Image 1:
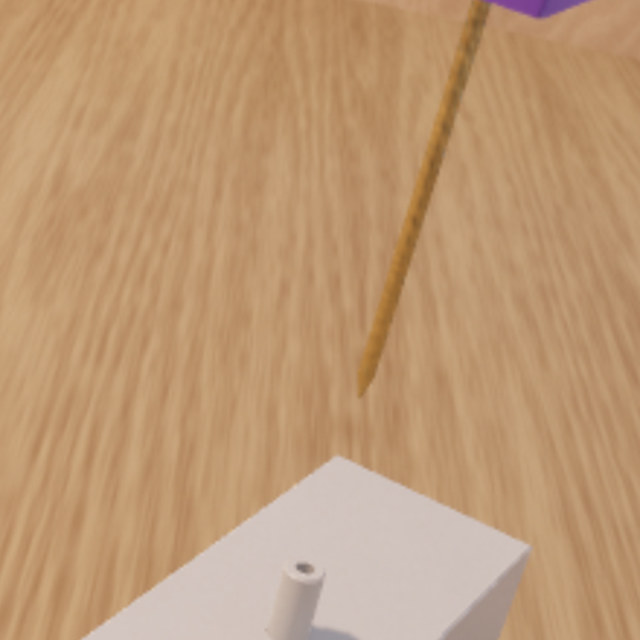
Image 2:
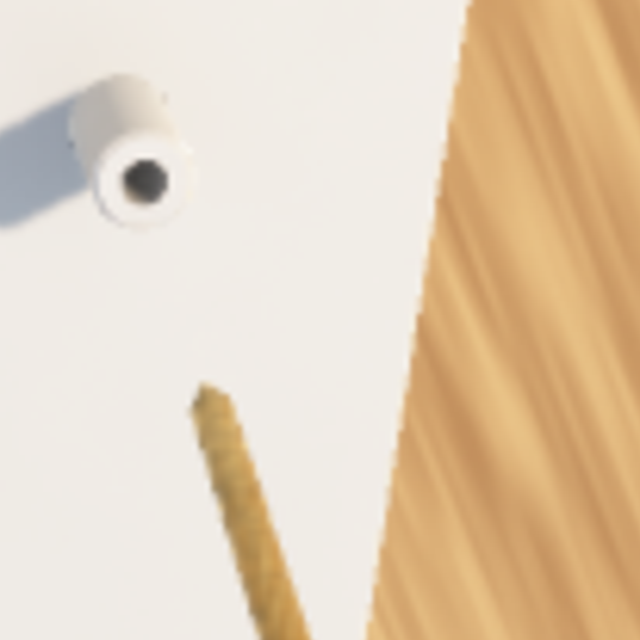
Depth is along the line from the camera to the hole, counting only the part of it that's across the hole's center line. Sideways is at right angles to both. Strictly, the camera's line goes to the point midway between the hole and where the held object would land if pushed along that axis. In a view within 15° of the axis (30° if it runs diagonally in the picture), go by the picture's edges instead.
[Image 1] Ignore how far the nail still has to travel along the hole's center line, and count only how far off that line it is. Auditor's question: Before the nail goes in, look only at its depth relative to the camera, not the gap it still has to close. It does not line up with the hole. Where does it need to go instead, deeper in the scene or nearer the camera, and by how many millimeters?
Nearer the camera, 2 mm
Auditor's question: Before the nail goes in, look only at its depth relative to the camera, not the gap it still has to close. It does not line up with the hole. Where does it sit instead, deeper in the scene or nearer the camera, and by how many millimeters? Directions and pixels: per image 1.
Deeper in the scene, 2 mm
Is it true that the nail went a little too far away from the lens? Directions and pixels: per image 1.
Yes
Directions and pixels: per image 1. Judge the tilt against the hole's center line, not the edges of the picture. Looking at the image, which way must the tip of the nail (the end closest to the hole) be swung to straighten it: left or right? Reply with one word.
right
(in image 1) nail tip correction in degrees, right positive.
2
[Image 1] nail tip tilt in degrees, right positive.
-2
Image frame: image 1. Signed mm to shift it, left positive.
1 mm
